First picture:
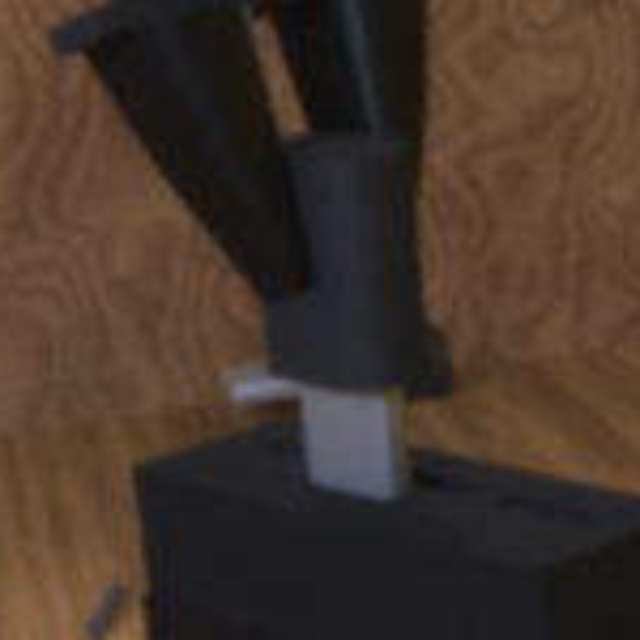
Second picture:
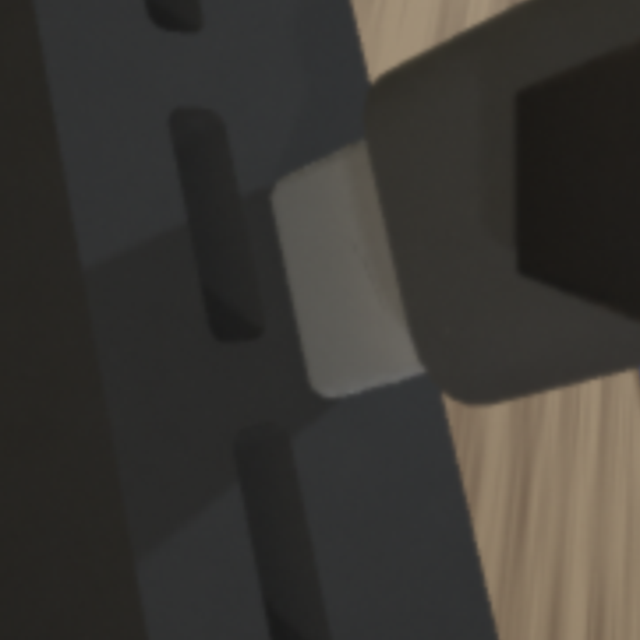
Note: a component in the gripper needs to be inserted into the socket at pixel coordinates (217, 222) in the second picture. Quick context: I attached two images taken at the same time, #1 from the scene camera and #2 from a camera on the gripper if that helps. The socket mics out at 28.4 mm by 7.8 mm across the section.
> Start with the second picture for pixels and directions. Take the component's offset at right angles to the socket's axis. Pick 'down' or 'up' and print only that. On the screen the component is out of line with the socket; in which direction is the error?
down

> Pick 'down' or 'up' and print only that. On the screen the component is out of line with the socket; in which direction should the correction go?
up

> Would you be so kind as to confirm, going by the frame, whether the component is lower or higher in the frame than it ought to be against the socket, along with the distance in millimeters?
Lower, 12 mm

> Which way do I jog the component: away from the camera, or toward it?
toward

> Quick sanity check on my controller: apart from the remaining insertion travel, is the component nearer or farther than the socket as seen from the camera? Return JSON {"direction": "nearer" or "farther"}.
{"direction": "farther"}
